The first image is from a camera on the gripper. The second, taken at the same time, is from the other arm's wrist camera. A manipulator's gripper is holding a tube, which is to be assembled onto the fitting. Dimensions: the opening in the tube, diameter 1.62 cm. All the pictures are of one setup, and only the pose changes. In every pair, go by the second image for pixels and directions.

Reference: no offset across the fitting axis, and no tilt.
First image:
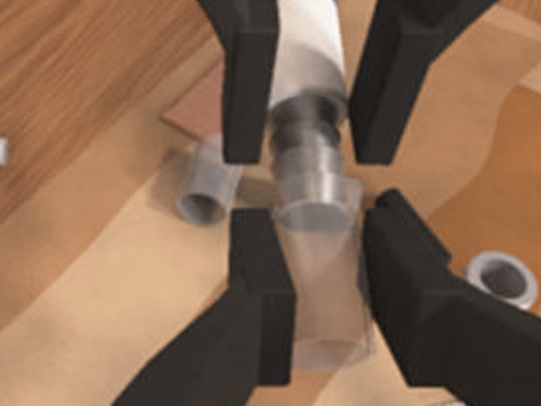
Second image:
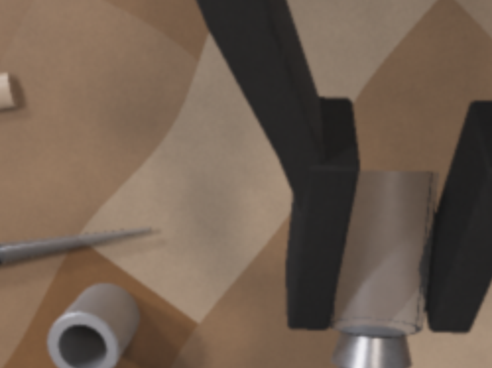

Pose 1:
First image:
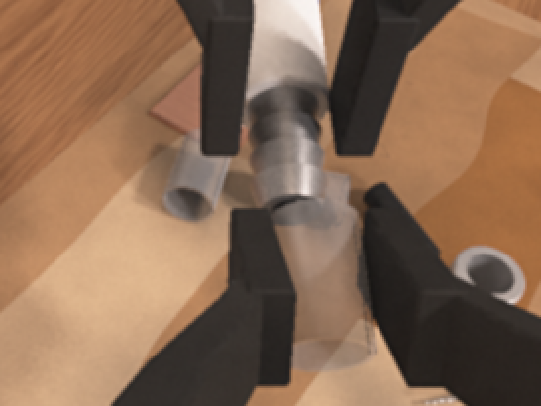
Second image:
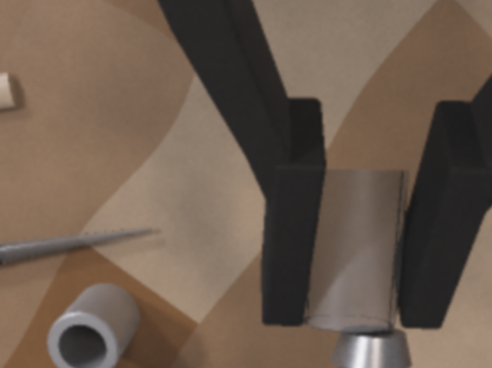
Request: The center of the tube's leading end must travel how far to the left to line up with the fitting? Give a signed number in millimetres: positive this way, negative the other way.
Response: -5

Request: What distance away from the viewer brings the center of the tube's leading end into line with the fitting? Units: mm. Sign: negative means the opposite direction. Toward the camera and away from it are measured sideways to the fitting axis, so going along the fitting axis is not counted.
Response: -2

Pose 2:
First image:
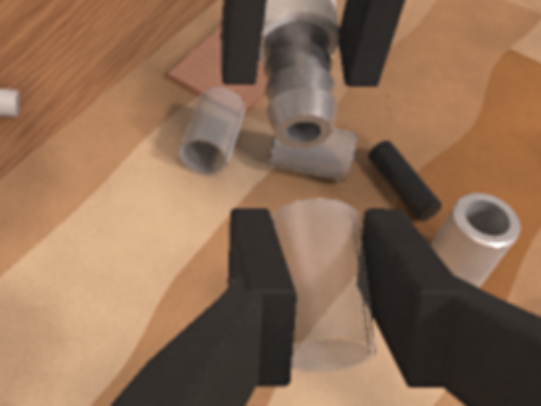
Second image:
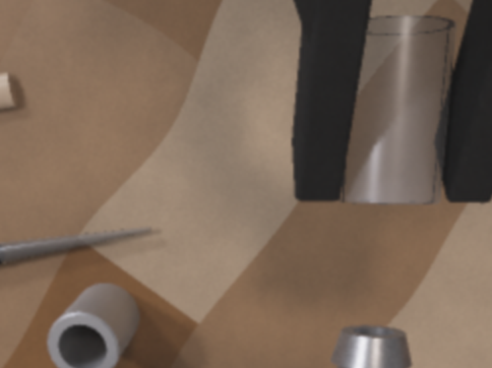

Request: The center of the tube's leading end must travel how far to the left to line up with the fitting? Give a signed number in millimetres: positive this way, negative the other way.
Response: 1

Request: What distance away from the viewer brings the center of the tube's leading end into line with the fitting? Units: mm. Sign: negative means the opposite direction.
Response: 2

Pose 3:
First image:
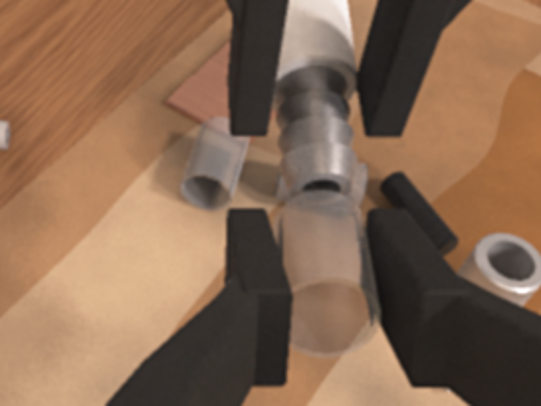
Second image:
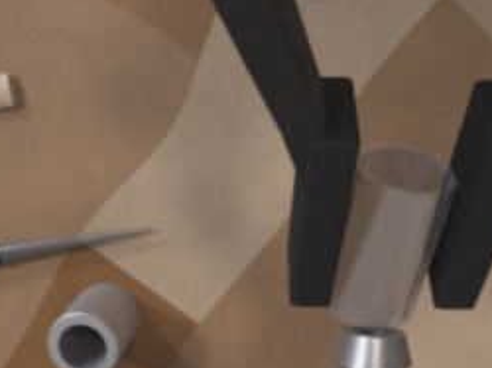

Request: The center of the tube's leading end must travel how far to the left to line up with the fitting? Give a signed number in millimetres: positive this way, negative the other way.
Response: -2

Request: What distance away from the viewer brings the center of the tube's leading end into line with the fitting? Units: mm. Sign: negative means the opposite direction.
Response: -7

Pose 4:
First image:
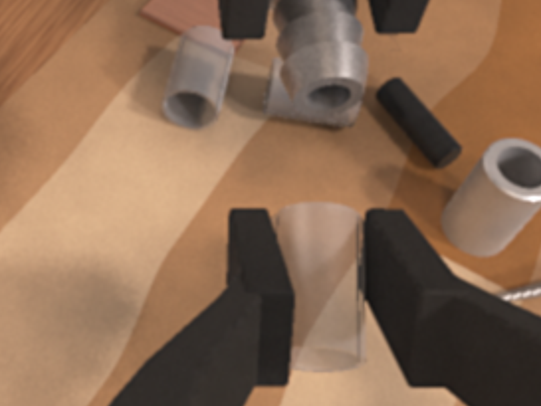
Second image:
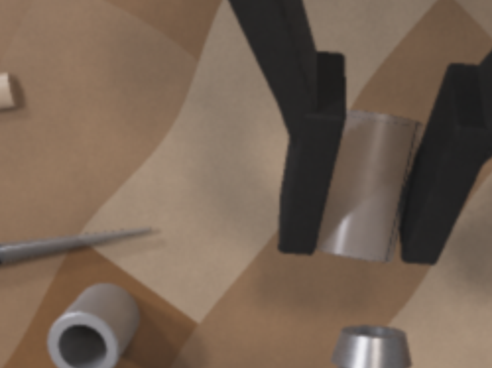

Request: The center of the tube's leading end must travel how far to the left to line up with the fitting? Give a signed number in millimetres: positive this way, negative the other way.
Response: -6

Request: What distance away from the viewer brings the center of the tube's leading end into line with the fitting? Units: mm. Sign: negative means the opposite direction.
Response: -26

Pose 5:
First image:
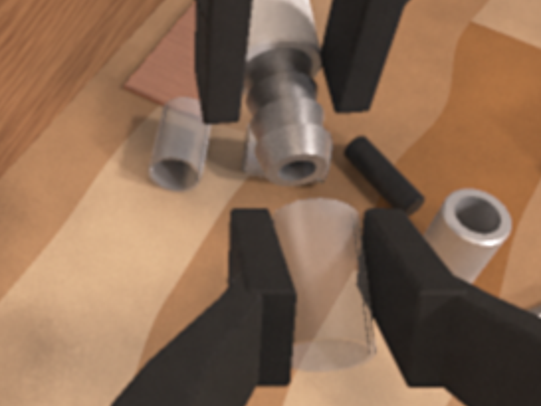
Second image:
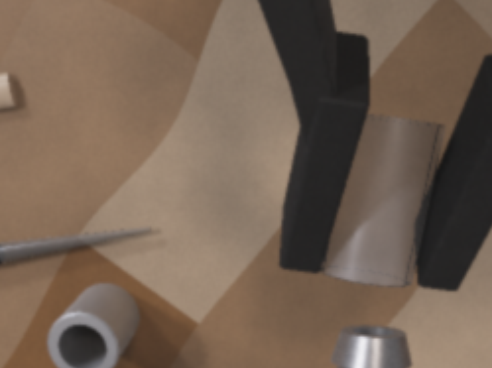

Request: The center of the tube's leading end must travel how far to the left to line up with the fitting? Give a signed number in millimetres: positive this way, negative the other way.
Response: -3

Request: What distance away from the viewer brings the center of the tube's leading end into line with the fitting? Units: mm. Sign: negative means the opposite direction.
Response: -4
